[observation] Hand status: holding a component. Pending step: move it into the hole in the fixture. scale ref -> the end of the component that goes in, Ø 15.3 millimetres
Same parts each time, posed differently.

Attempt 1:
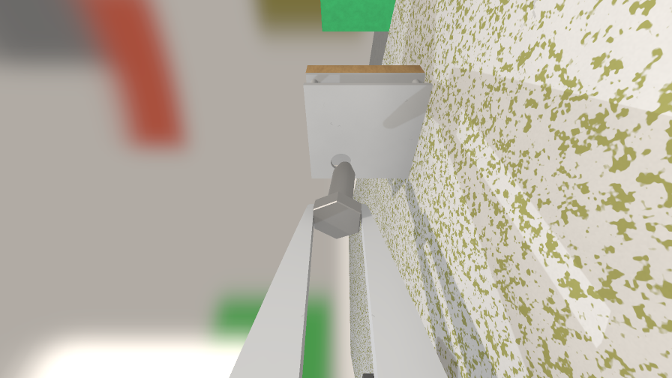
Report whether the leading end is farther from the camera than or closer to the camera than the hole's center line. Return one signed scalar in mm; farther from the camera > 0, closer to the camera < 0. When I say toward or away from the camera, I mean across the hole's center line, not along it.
-10.5
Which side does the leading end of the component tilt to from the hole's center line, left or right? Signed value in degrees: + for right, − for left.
6.2
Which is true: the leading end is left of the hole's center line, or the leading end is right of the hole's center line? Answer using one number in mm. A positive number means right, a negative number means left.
2.9
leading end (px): (345, 167)
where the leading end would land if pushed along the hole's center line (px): (344, 151)

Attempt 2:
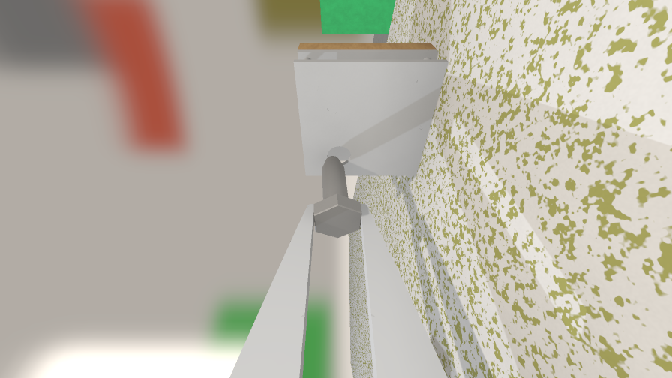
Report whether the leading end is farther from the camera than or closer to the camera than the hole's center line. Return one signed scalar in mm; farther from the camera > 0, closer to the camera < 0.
4.0
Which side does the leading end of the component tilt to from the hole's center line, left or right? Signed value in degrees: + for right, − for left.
-3.7
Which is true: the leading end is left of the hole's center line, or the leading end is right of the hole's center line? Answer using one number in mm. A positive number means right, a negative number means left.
-4.8
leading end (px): (332, 161)
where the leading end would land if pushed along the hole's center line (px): (332, 161)
